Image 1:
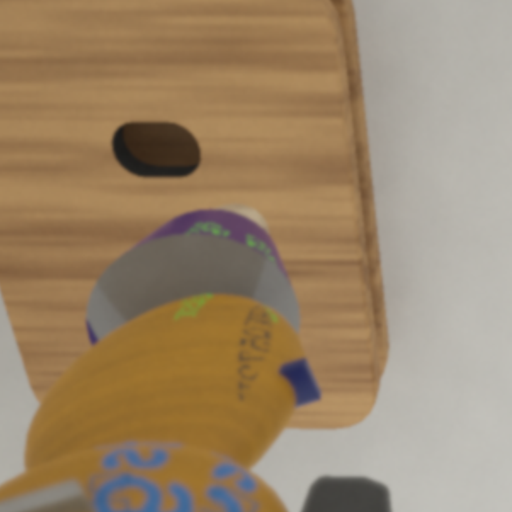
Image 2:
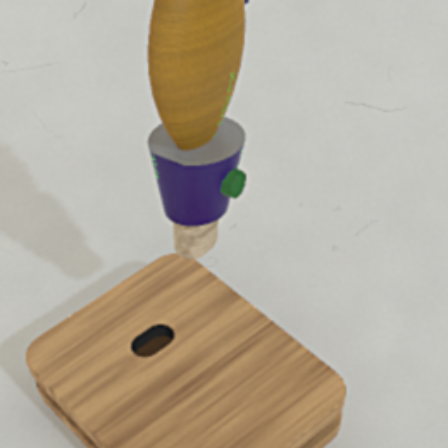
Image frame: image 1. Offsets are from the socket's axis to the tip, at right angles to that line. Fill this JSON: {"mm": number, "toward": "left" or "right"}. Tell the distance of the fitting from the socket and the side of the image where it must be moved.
{"mm": 12, "toward": "left"}
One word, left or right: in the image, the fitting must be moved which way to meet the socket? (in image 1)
left
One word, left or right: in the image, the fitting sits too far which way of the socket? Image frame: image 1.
right
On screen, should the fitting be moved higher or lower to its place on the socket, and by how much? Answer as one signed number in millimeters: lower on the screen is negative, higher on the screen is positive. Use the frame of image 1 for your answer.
+2 mm
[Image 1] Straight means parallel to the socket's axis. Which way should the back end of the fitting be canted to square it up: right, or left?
It should be canted left.
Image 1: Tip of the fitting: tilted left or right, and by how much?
Left by 9°
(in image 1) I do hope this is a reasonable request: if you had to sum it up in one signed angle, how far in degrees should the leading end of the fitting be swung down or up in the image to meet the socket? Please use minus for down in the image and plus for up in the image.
+3°
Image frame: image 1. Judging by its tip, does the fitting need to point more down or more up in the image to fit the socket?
up
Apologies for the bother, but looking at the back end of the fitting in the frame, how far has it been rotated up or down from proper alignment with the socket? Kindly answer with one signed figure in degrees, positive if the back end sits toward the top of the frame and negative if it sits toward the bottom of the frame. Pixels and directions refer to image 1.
+3°
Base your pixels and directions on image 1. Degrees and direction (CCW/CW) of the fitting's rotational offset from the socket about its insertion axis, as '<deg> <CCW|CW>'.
15 CCW
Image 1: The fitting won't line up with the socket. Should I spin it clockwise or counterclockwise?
Spin it 15° clockwise.
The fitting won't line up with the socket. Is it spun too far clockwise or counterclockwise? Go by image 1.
It's spun 15° too far counterclockwise.
